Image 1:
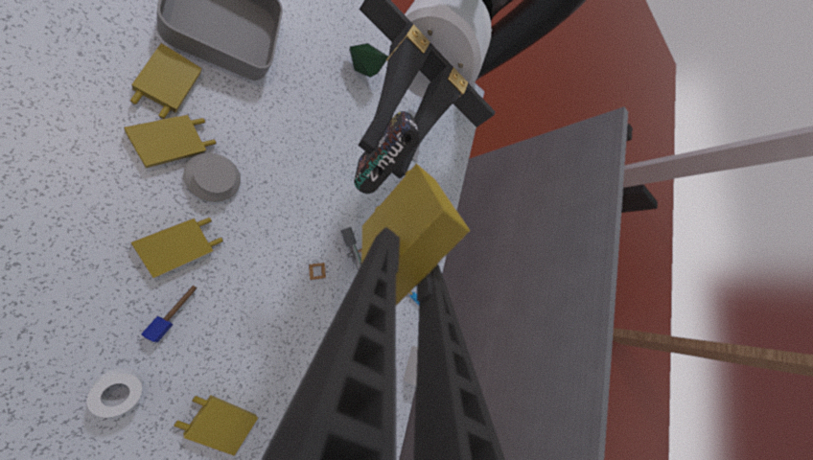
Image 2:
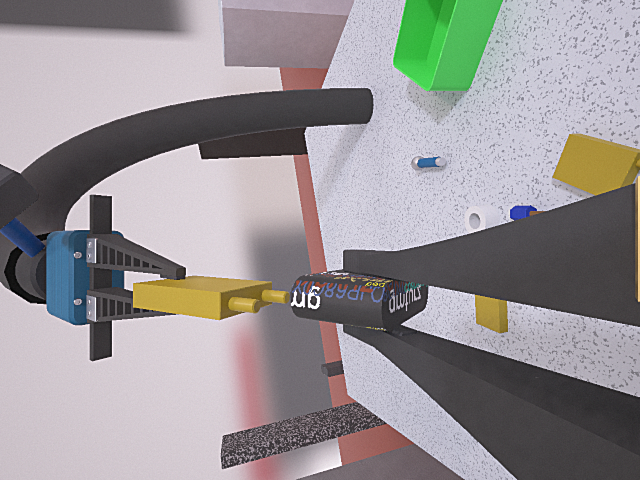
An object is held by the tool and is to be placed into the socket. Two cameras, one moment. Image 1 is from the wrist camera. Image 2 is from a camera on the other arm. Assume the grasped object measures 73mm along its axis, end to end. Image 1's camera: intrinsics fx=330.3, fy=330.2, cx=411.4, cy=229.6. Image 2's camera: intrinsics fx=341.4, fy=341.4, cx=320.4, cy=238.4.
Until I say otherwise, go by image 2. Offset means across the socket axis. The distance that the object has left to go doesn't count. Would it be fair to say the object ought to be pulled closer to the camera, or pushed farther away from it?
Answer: pulled
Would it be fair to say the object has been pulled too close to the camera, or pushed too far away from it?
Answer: pushed
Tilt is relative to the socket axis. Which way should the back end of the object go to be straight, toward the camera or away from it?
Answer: Away from the camera, by 7°.
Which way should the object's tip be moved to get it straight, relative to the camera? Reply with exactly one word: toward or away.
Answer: toward
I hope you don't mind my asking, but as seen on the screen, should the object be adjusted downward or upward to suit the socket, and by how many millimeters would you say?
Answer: Upward, 6.3 mm
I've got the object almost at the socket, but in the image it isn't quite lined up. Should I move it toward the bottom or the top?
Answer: top
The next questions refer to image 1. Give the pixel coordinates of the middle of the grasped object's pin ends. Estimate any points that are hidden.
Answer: (395, 193)
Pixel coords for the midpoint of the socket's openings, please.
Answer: (391, 155)
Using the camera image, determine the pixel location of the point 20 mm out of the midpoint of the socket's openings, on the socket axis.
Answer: (392, 167)
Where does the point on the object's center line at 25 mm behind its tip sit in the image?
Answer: (400, 210)
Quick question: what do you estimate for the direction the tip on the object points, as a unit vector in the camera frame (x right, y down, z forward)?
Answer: [-0.13, -0.42, 0.90]
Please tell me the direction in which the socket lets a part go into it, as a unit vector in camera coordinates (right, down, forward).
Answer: [-0.06, -0.51, 0.86]
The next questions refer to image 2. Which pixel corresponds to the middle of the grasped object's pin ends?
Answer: (273, 301)
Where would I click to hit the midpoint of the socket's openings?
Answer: (317, 292)
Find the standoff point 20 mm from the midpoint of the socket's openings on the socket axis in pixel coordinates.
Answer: (279, 288)
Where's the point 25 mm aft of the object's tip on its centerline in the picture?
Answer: (231, 297)
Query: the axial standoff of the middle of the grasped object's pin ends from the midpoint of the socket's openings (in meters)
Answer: 0.0294
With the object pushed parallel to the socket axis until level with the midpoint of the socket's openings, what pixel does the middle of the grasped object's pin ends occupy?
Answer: (326, 308)
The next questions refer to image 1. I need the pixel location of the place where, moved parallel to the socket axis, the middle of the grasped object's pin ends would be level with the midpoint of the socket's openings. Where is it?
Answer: (394, 172)
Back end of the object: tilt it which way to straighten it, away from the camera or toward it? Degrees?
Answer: Away from the camera, 5°
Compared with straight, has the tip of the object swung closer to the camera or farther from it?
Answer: farther
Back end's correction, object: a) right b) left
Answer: b
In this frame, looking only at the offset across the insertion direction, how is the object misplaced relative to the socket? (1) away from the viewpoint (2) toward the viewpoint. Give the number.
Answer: 1
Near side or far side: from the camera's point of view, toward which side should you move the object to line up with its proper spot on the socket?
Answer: Near side
